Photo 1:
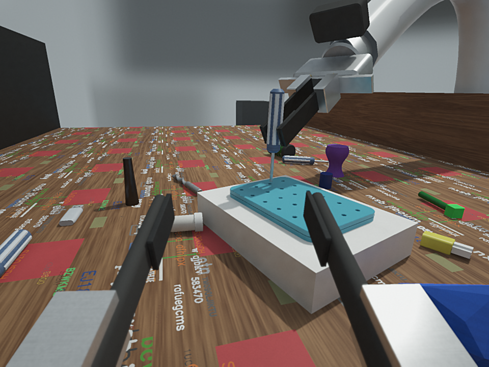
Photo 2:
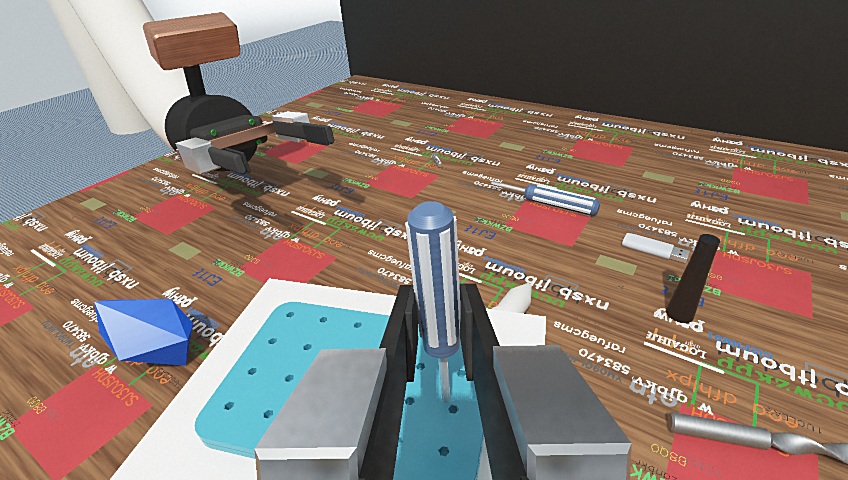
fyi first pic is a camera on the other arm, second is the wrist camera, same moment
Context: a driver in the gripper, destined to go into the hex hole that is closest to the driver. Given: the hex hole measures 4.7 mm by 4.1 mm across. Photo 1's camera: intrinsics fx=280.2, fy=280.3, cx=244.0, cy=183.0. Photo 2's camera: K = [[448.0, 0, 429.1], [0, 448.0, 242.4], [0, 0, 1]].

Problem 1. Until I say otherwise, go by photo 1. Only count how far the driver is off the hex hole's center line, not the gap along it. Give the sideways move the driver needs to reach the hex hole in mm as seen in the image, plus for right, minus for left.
-1.1 mm
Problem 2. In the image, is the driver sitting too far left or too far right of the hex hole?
Right
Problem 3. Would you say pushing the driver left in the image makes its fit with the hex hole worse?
No
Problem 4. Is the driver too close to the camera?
Yes.
